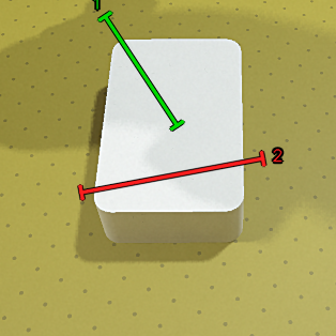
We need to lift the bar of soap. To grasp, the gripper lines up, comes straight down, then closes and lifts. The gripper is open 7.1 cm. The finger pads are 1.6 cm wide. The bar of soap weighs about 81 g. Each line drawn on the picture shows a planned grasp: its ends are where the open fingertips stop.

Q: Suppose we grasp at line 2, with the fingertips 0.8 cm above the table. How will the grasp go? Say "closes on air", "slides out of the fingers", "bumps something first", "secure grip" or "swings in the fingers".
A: secure grip
